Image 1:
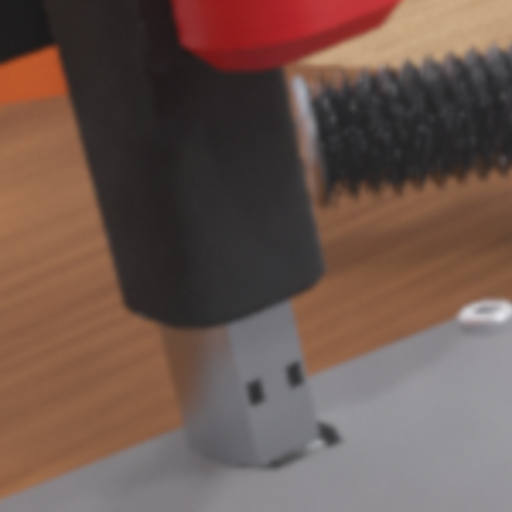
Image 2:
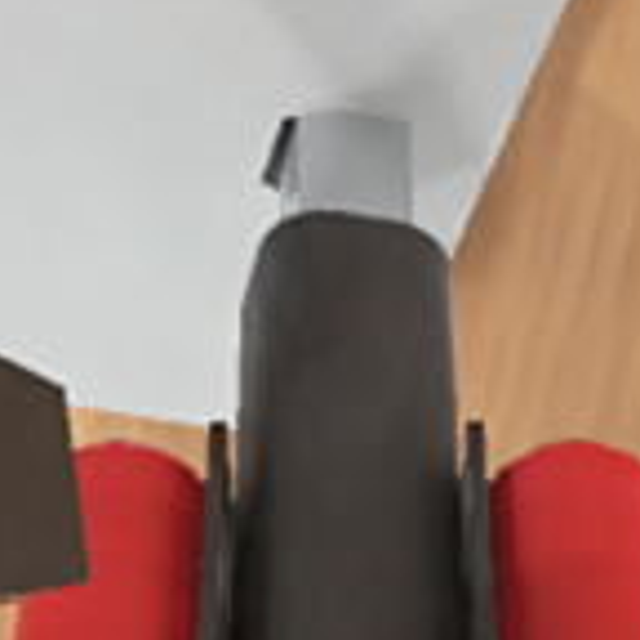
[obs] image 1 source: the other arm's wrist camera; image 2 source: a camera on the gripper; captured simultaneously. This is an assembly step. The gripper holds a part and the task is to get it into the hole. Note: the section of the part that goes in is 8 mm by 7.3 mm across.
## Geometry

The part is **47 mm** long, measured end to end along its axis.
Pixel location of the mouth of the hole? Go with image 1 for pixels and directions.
(279, 443)
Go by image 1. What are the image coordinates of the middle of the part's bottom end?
(262, 443)
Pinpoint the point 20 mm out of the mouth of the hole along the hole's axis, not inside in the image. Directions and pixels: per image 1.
(224, 184)
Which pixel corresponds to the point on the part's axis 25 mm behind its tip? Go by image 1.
(185, 116)
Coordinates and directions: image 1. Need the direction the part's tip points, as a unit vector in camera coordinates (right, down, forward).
[0.12, 0.87, 0.48]
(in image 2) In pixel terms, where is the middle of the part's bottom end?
(342, 154)
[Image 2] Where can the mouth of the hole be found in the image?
(328, 160)
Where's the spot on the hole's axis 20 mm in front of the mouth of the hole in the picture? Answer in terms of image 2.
(333, 392)
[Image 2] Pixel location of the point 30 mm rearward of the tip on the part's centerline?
(345, 510)
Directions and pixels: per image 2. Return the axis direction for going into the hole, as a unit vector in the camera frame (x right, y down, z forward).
[-0.02, -0.71, 0.70]
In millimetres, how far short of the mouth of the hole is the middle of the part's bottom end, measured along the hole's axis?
0.3 mm
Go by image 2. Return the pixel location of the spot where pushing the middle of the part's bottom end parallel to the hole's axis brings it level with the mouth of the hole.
(342, 151)
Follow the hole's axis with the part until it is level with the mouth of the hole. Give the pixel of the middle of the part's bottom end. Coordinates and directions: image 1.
(263, 447)
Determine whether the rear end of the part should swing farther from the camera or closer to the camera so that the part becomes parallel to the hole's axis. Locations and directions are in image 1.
Farther
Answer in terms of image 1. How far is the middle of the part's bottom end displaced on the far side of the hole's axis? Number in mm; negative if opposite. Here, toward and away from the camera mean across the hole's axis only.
0.0
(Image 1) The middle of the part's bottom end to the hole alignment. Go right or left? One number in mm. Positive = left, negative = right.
-1.3
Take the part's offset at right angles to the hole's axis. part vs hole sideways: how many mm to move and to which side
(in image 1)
1.3 mm, right
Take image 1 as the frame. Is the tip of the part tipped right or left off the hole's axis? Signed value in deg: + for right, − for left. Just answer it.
1
